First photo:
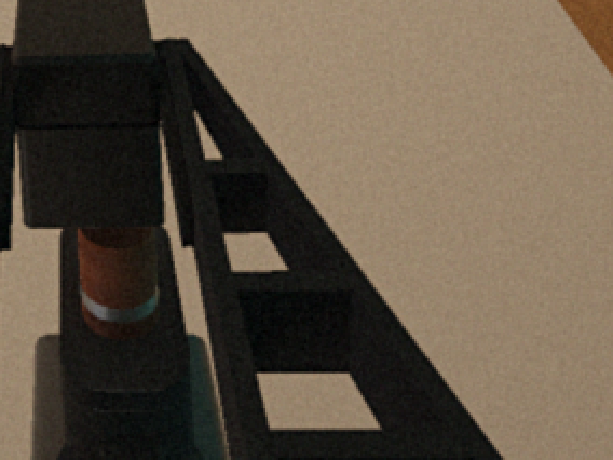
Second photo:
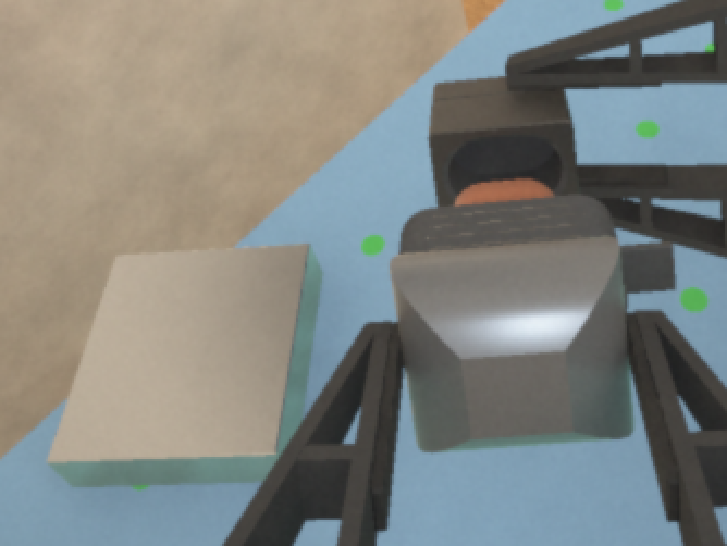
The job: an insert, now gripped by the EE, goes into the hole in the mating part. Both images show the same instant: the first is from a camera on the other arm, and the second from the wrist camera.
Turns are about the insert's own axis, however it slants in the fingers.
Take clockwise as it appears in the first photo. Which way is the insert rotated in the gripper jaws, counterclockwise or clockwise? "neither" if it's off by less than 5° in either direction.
neither
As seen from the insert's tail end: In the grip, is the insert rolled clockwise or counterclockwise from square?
counterclockwise
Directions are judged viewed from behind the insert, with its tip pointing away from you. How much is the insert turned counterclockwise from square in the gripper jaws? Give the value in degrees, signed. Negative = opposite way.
3
